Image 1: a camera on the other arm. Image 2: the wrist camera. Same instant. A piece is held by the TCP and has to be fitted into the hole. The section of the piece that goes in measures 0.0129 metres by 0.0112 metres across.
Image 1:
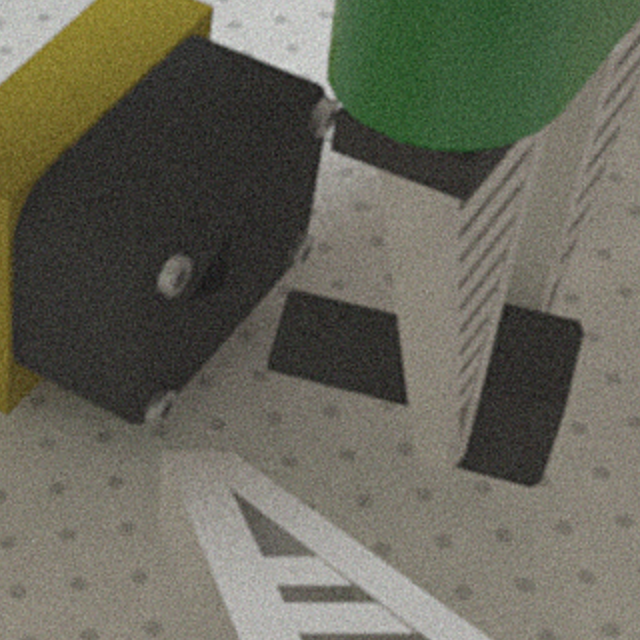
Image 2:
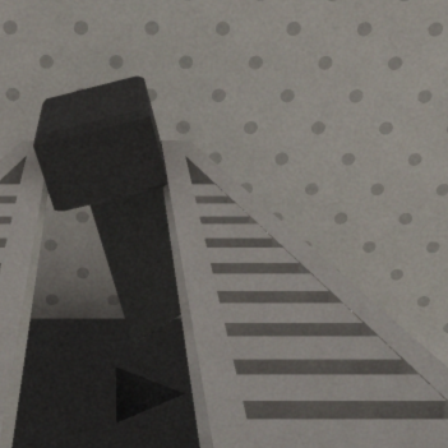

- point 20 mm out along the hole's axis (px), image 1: (335, 327)
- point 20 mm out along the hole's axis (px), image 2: (141, 294)
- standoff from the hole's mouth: 12 mm
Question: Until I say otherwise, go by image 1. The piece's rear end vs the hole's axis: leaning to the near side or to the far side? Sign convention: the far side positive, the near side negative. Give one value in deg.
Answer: 9
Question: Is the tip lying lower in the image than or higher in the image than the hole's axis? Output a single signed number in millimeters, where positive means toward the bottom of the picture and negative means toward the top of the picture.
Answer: 5
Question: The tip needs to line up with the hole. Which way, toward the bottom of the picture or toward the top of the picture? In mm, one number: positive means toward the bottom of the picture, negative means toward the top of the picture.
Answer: -5
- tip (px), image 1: (277, 334)
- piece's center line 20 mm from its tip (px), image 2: (124, 218)
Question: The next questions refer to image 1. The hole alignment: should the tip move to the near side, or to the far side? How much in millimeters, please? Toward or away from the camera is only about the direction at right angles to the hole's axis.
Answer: 1 mm to the near side
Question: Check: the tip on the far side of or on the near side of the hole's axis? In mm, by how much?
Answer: 1 mm to the far side
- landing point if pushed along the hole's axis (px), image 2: (151, 377)
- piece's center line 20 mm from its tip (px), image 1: (414, 369)
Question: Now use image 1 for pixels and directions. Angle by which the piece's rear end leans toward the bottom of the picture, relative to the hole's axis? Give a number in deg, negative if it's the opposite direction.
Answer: -12
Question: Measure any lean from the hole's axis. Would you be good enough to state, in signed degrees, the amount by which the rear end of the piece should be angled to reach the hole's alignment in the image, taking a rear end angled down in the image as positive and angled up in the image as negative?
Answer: +12°
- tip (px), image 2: (153, 317)
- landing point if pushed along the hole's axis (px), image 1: (204, 299)
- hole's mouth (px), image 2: (139, 393)
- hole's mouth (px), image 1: (215, 271)
